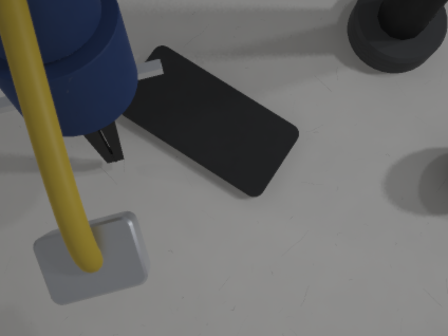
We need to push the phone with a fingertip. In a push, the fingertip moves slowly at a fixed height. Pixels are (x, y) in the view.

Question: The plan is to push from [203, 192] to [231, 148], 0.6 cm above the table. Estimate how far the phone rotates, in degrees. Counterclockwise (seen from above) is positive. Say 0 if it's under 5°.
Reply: 19
